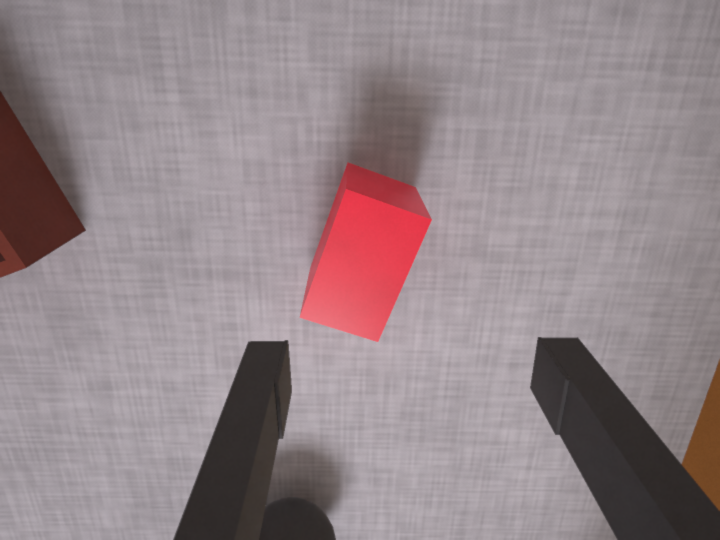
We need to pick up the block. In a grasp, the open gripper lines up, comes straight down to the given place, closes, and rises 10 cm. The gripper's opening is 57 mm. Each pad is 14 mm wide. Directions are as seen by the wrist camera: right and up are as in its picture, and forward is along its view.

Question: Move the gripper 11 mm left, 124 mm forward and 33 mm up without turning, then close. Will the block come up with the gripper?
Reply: Yes

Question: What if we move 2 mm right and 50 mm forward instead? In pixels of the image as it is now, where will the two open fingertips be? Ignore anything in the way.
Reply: (319, 336) and (488, 334)

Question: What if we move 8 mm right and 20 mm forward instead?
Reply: (329, 351) and (535, 348)

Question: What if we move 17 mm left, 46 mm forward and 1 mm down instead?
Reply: (259, 340) and (433, 338)

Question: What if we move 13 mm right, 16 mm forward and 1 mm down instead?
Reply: (348, 359) and (561, 357)

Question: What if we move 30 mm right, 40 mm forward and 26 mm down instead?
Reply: (404, 423) and (585, 421)

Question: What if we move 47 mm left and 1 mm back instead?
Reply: (86, 366) and (332, 363)
